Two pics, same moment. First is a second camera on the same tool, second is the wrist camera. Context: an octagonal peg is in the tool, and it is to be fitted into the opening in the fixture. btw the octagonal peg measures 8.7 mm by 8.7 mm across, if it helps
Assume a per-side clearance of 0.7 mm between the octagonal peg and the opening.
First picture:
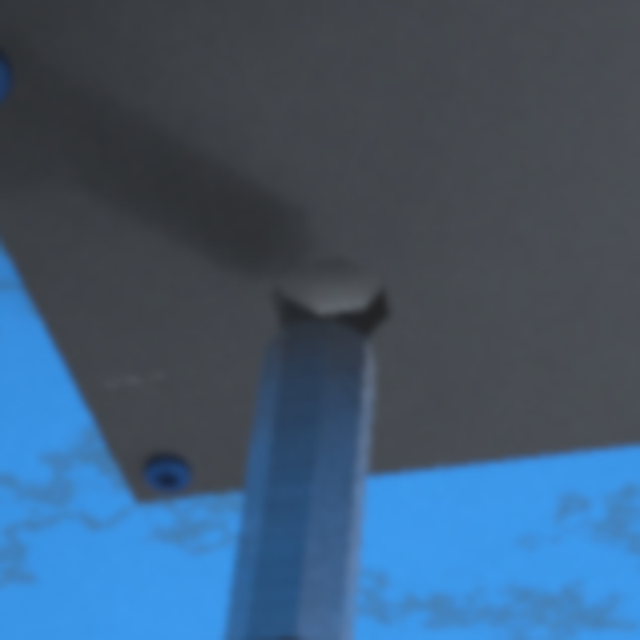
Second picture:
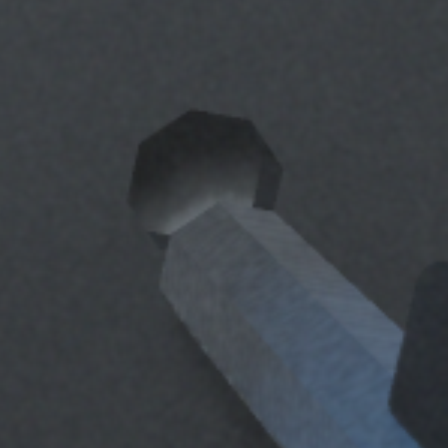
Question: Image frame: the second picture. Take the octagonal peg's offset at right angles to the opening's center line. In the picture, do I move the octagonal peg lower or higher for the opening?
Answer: Move it higher in the picture.

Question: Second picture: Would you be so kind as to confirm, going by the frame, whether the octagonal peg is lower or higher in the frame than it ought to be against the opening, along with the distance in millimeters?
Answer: Lower, 3.1 mm

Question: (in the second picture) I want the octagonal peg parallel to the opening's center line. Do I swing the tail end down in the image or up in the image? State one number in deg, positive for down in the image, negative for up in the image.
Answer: -1

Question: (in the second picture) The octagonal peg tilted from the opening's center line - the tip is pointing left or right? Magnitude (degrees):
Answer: 2° left

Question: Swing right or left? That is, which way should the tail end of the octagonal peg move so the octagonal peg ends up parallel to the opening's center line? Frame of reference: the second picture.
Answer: Left
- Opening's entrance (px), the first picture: (330, 304)
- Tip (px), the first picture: (320, 359)
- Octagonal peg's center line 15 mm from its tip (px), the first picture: (304, 500)
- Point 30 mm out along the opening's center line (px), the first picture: (317, 580)
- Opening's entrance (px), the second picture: (204, 184)
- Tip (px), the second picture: (230, 271)
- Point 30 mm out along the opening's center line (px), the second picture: (343, 332)
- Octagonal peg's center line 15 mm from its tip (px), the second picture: (310, 357)
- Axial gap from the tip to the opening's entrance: 9.7 mm
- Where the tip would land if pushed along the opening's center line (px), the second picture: (193, 228)
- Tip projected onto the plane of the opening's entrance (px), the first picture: (324, 277)

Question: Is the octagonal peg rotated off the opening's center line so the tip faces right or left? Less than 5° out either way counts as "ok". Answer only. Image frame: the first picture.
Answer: ok

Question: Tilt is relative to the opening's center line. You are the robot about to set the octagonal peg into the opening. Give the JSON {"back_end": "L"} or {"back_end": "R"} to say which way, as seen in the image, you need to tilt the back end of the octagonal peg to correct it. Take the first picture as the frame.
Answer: {"back_end": "R"}

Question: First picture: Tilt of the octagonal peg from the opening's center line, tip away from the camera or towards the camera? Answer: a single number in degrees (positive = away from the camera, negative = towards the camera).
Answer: 0
